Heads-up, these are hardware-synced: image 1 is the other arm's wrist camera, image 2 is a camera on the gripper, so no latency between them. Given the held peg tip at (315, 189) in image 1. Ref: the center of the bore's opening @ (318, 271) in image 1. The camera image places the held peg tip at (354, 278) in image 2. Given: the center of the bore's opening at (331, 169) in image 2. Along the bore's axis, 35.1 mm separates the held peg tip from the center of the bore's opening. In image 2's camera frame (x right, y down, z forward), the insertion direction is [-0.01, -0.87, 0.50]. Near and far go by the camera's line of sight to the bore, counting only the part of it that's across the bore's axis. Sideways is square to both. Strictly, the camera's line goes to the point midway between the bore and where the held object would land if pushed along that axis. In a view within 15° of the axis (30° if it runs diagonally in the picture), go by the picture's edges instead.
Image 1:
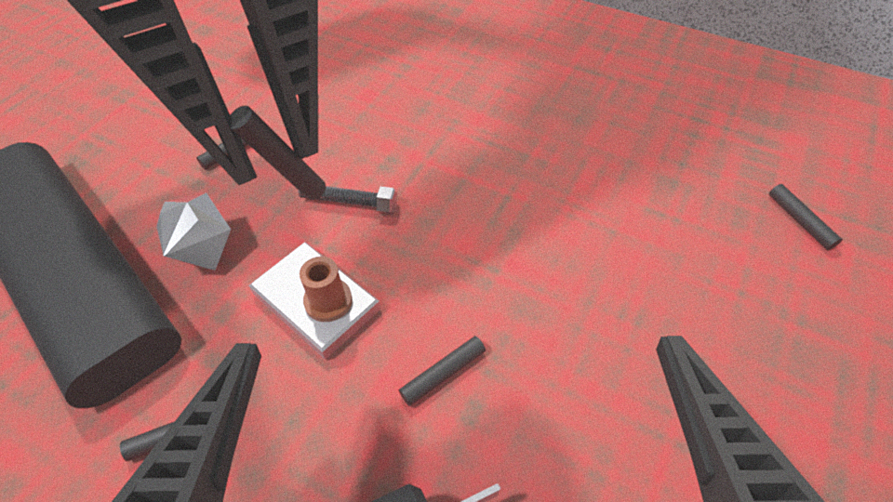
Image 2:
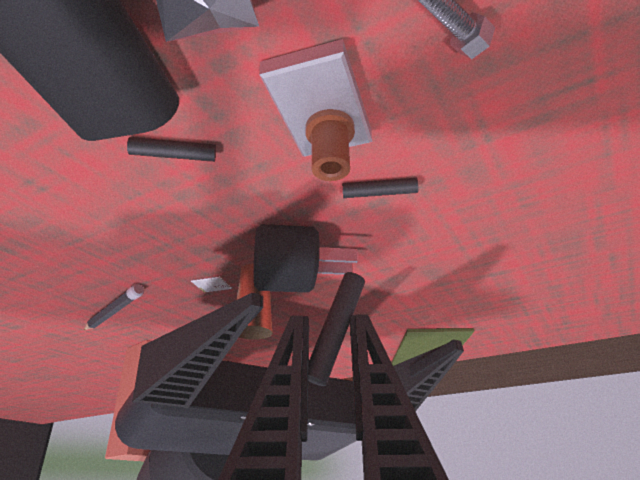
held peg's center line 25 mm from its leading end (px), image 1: (252, 129)
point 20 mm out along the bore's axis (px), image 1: (303, 230)
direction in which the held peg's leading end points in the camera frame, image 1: [0.35, 0.43, 0.84]
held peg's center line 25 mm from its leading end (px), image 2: (320, 364)
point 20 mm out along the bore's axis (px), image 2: (332, 226)
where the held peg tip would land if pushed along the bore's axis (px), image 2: (349, 174)
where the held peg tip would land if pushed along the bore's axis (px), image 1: (338, 269)
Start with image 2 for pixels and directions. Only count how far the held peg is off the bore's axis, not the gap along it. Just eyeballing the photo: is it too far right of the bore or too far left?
It's too far right.
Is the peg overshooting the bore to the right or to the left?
right
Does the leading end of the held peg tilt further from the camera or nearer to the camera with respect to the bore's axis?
further
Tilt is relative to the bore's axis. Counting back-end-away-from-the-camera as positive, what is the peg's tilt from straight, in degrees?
-4 degrees
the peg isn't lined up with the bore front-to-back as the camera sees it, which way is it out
back, away from the camera
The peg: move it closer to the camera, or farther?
Closer
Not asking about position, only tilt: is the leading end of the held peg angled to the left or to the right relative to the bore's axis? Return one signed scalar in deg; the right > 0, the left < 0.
+22
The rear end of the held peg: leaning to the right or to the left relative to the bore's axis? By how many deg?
left, 22°
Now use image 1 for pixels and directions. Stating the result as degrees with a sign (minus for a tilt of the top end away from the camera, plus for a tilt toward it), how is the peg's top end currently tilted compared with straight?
+2°
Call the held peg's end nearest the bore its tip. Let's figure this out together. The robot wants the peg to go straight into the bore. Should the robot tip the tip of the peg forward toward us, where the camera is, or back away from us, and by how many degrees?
Forward toward us, 2 degrees.
